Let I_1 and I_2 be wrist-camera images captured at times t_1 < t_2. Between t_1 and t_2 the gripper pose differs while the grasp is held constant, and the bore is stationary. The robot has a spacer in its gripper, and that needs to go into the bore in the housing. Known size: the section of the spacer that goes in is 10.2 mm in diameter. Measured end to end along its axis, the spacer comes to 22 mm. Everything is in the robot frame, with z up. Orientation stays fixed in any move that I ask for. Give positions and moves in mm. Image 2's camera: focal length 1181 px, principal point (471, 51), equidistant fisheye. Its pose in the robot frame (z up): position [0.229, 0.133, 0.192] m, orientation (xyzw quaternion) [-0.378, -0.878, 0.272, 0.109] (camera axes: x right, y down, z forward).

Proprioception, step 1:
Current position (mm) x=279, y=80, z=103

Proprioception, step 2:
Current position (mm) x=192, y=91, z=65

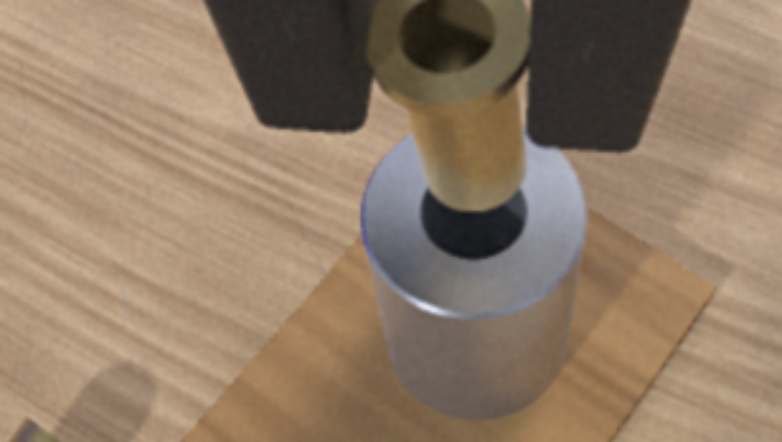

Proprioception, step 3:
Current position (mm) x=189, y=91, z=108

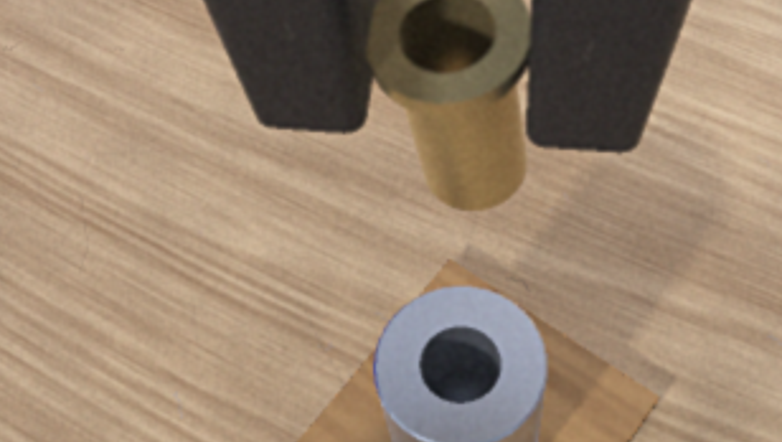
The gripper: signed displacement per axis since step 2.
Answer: x=-3, y=0, z=43

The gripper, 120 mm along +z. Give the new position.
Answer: x=189, y=91, z=228
